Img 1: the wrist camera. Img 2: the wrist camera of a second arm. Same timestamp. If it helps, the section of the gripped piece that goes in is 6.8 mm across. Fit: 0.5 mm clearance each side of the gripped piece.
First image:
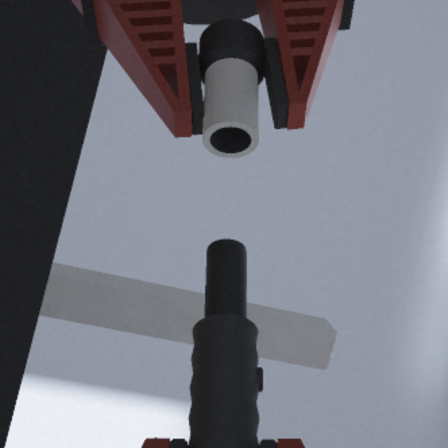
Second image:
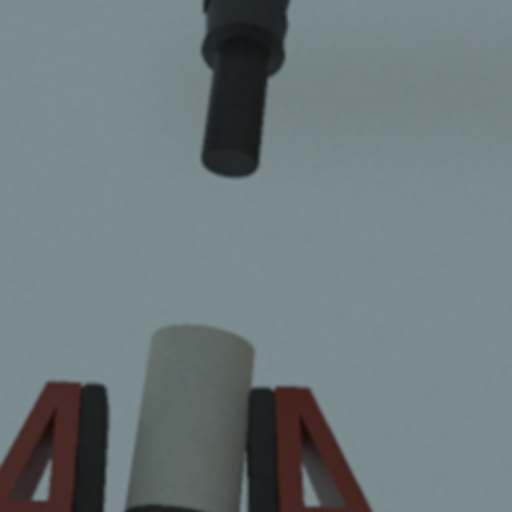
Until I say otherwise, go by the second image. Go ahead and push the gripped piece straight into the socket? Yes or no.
No. Move the gripped piece 0.0023 m closer to the camera. Then push it straight in.

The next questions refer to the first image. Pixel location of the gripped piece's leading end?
(226, 249)

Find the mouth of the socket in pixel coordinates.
(230, 140)

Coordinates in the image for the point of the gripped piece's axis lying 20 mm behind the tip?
(224, 359)

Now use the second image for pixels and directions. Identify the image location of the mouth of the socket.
(202, 346)

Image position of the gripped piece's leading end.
(229, 164)

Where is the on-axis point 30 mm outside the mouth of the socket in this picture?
(233, 96)

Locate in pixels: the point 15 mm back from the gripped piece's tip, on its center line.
(242, 57)

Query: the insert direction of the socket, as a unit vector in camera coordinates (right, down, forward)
[-0.14, 0.76, -0.63]

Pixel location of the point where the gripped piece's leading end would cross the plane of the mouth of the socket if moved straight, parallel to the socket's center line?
(206, 355)

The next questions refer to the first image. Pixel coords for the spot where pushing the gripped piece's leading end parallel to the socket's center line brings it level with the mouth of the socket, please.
(228, 148)
